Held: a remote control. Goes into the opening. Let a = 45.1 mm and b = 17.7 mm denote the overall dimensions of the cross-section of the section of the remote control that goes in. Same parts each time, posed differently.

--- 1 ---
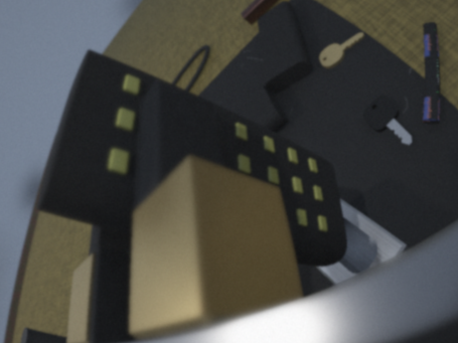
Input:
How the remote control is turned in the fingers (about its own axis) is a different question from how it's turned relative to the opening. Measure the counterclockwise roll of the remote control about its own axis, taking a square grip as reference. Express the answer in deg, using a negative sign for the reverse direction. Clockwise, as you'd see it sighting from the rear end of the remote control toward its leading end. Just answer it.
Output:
-9
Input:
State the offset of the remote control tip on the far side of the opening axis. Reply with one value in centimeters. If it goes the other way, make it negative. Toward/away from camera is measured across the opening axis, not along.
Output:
-0.37
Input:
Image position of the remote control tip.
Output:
[323, 211]
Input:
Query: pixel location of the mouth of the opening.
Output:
[339, 237]
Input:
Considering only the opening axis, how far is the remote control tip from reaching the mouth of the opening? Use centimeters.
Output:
3.13 cm

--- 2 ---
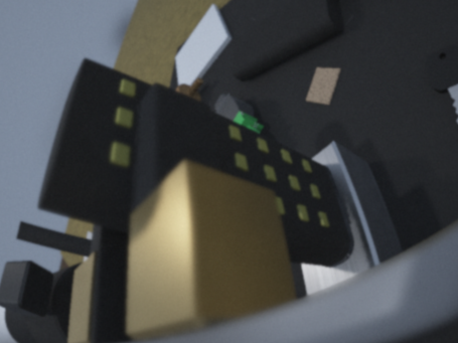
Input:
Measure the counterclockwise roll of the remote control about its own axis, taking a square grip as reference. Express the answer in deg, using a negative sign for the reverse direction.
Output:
0
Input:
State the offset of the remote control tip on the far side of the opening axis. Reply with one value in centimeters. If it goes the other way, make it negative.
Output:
0.00
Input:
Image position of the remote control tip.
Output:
[321, 212]
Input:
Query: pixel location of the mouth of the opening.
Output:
[325, 213]
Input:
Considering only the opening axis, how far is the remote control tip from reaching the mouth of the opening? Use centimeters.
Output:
0.25 cm

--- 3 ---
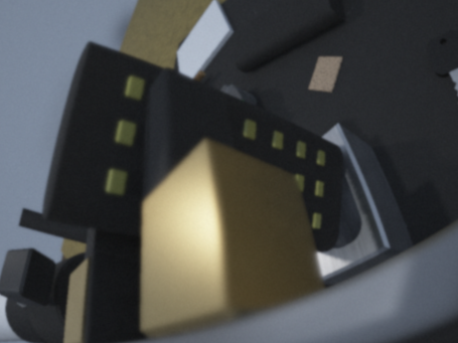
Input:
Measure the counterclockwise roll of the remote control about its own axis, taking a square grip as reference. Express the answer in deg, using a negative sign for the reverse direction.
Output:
-28
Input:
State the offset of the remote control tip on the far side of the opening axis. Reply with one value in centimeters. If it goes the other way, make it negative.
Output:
0.16
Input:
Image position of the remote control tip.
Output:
[324, 196]
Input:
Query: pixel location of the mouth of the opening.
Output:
[331, 194]
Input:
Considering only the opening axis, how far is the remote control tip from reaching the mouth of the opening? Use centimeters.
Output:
0.18 cm

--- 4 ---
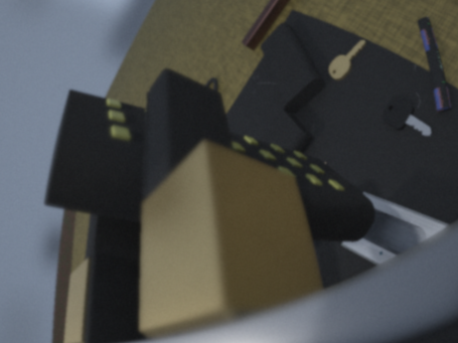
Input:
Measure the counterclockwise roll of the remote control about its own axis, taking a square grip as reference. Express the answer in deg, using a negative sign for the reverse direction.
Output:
27
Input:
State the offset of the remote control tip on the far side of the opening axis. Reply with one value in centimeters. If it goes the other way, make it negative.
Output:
0.24
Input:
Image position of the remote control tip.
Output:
[333, 196]
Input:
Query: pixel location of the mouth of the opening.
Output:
[390, 233]
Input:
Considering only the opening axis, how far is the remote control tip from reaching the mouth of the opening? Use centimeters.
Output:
6.37 cm

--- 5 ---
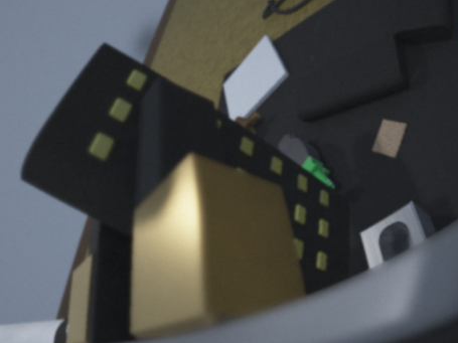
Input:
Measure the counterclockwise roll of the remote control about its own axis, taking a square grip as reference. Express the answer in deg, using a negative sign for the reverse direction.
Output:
-11
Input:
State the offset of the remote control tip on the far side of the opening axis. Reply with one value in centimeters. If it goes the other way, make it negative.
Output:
0.85
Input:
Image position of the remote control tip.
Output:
[330, 250]
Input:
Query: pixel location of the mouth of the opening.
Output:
[402, 265]
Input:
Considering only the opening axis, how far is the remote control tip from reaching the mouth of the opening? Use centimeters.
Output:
5.34 cm

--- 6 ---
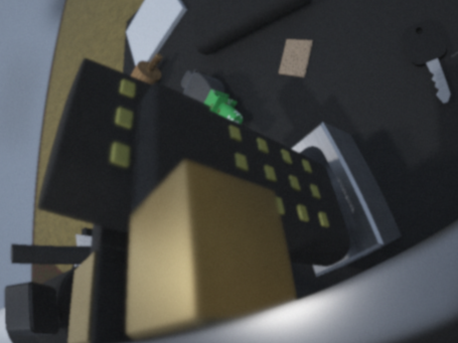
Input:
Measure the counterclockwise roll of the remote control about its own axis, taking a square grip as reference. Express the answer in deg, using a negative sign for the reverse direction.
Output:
0
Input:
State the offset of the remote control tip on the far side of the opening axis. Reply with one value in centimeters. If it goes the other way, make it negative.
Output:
-0.38
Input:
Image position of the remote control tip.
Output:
[321, 212]
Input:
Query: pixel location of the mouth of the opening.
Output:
[322, 194]
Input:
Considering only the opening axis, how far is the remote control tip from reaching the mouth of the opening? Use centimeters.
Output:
0.74 cm

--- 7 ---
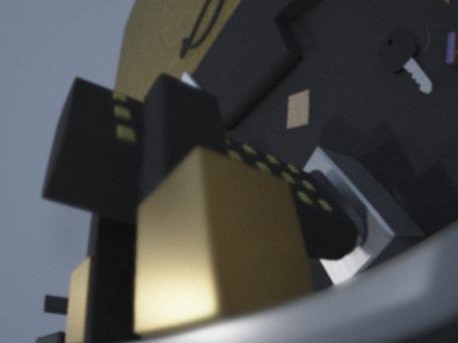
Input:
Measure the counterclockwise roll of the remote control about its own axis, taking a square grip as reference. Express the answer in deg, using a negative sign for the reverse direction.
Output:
21
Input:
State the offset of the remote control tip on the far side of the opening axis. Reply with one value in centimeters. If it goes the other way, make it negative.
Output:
-0.34
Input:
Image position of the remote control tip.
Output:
[319, 213]
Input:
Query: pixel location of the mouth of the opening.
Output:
[329, 210]
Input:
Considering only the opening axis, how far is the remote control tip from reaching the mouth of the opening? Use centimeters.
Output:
1.01 cm
